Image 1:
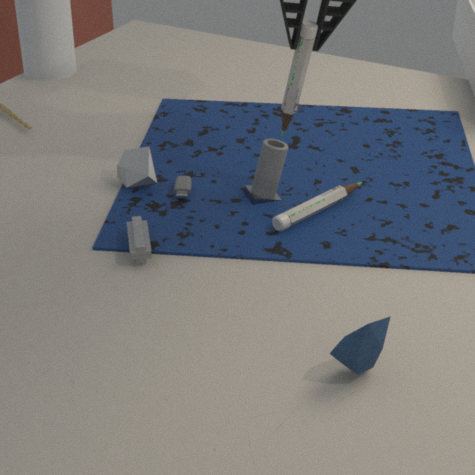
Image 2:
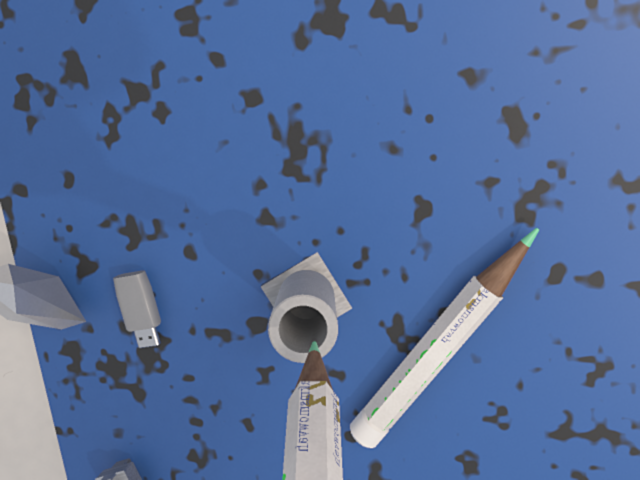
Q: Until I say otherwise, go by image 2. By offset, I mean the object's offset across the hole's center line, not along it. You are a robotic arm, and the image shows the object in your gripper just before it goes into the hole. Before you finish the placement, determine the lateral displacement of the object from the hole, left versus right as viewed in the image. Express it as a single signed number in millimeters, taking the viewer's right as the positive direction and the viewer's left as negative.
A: +3 mm
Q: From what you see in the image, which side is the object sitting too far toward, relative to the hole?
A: The right
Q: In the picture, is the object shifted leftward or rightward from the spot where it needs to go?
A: It's shifted rightward.
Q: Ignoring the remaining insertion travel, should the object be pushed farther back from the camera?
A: No.
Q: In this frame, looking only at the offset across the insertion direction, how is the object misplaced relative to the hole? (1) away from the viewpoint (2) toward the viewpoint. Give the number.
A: 1
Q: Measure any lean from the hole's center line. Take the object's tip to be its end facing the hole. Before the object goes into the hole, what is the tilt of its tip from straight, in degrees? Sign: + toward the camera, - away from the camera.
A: +16°
